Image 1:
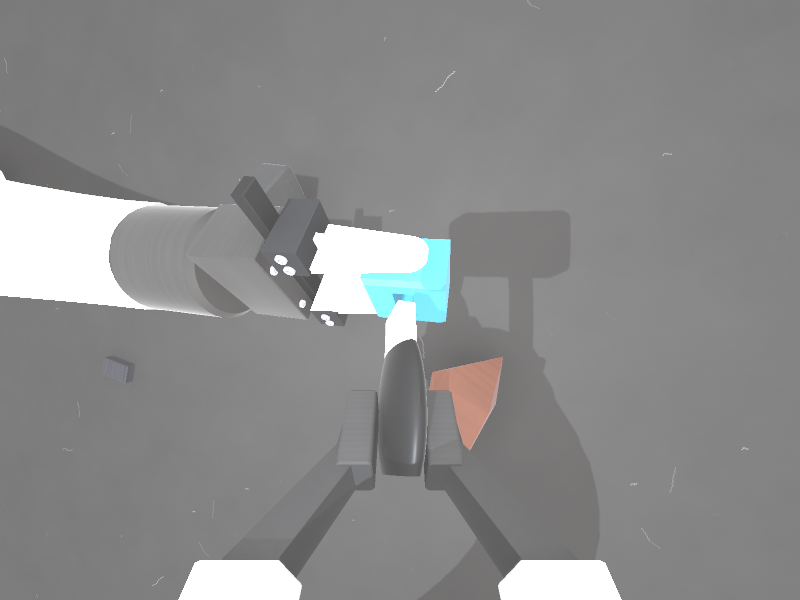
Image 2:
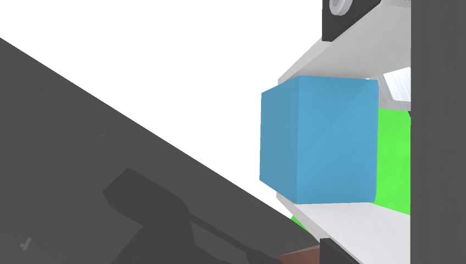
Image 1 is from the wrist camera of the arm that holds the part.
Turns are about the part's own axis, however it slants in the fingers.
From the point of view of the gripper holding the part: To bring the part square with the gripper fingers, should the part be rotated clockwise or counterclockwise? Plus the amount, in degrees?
Counterclockwise, 17 deg
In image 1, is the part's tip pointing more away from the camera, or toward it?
Away
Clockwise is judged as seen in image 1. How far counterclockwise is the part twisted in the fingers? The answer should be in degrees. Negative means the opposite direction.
-17
